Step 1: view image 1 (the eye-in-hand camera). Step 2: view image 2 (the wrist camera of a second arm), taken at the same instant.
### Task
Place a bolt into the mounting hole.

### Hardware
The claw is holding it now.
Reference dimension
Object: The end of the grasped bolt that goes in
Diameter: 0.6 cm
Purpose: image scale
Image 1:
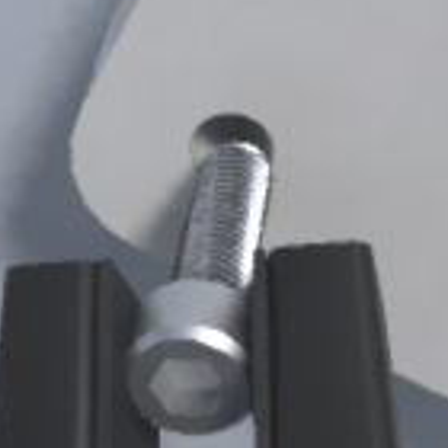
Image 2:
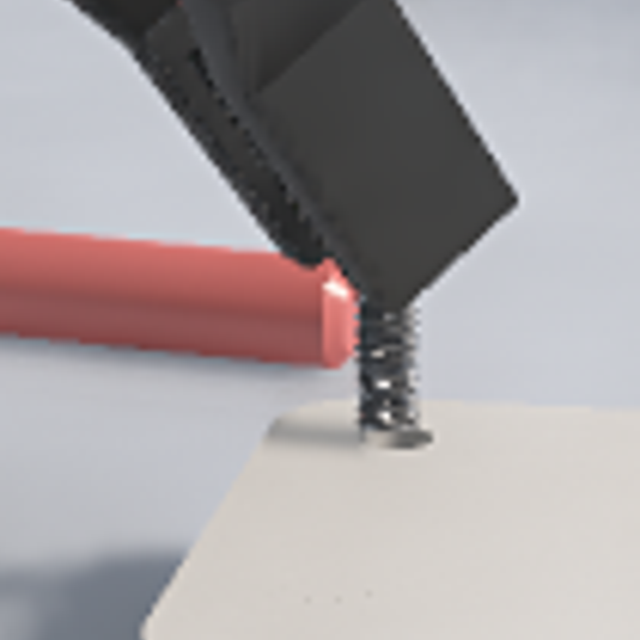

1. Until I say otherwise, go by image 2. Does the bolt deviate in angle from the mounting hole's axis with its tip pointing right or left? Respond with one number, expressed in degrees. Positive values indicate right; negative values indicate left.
1

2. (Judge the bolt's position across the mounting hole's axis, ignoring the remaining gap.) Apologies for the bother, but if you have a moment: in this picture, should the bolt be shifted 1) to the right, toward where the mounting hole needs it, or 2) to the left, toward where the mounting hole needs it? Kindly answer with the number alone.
1

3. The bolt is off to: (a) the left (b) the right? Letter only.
a

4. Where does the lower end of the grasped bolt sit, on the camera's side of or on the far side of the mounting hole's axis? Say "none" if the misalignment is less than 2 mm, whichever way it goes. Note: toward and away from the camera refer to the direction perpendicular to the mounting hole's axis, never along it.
none

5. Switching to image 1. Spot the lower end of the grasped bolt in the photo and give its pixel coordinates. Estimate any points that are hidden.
[237, 172]

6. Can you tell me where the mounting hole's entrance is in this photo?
[231, 151]

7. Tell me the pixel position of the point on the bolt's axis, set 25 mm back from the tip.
[193, 365]

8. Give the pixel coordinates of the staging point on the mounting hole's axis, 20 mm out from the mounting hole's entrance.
[206, 295]

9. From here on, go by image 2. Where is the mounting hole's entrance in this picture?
[396, 437]

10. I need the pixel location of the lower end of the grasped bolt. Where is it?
[387, 424]

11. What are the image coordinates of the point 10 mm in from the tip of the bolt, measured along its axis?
[386, 317]

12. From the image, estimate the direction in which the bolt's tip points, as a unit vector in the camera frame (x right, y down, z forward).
[0.02, 0.93, 0.36]

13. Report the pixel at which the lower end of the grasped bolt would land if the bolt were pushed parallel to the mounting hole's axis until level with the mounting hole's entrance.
[387, 440]

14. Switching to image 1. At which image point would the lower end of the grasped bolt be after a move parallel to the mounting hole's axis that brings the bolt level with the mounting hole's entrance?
[238, 163]

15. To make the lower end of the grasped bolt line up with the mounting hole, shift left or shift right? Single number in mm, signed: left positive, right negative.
1

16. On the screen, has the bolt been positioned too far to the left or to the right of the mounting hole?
It has been positioned too far to the right.
